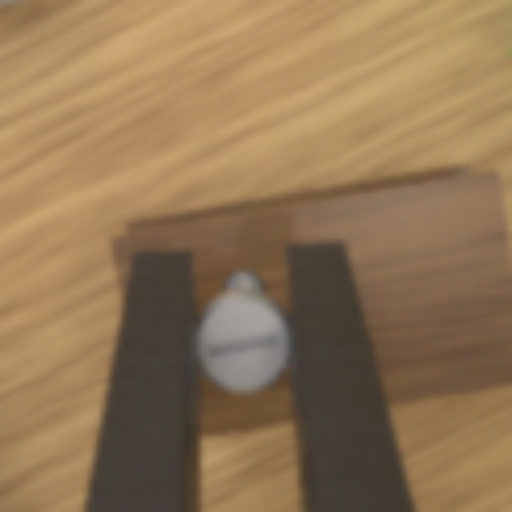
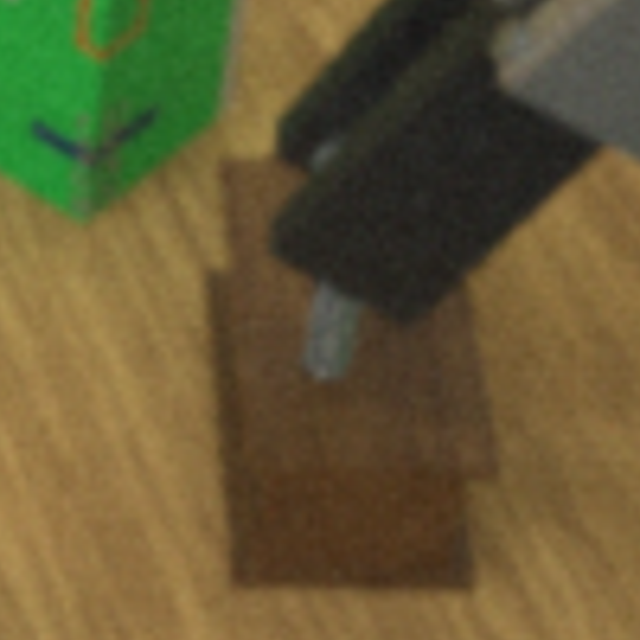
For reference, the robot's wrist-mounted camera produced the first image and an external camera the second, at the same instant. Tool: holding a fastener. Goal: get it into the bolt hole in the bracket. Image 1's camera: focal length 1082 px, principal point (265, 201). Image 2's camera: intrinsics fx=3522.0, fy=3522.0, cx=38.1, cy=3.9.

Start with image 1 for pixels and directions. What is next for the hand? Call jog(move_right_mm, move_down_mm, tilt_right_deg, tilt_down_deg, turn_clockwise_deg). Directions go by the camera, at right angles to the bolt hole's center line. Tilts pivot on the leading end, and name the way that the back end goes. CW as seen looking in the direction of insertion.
jog(0.1, 0.0, 0, 0, 0)
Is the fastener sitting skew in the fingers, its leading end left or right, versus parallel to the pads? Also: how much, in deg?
0.0°
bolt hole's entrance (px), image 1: (243, 292)
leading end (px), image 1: (243, 292)
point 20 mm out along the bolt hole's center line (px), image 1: (244, 319)
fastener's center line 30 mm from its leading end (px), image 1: (243, 335)
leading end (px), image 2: (327, 363)
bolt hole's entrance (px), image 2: (327, 364)
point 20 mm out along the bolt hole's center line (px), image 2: (346, 251)
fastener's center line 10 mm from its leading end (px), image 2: (336, 308)
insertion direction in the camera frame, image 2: [-0.07, 0.77, 0.63]
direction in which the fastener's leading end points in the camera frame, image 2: [-0.07, 0.77, 0.63]
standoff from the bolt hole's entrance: 0 mm
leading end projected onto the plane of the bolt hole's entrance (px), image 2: (326, 364)
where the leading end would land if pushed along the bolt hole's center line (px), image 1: (243, 292)
